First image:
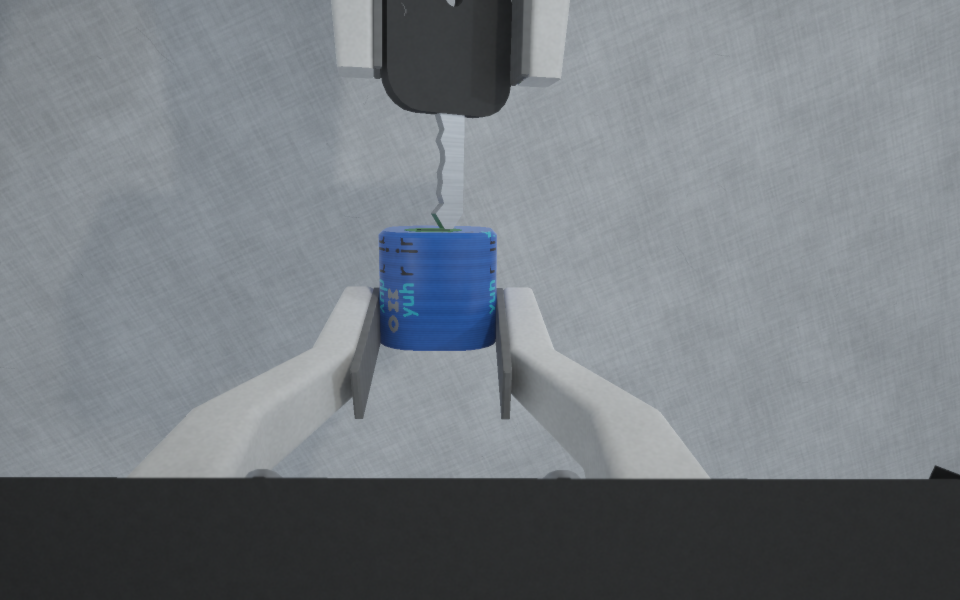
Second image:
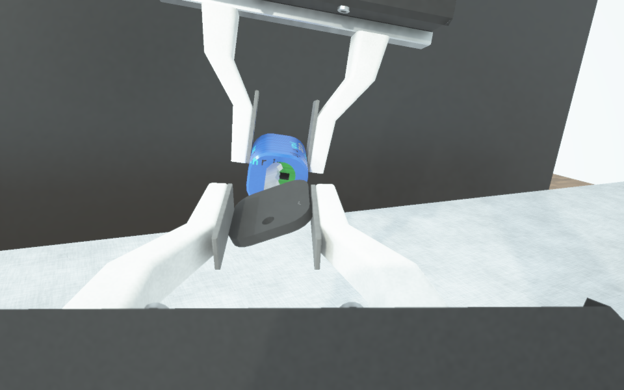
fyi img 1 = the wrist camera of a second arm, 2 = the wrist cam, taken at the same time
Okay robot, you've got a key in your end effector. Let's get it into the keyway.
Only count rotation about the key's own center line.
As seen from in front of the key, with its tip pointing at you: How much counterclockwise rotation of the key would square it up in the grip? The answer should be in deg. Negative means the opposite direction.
+22
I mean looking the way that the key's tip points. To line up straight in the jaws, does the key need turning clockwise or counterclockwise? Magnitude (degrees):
clockwise, 22°
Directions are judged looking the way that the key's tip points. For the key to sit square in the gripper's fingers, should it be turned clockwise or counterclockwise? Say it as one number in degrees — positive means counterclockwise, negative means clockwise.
-22
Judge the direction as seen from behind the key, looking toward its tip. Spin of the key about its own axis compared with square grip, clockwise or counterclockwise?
counterclockwise
